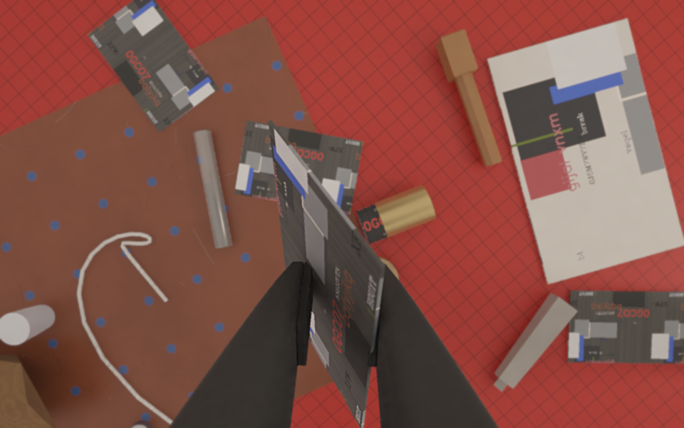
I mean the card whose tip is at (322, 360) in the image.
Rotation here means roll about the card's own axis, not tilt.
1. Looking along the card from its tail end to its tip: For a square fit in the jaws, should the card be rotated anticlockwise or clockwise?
Clockwise

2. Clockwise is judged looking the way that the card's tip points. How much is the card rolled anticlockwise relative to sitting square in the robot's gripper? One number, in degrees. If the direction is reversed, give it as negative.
30

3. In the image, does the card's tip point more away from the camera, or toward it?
Away
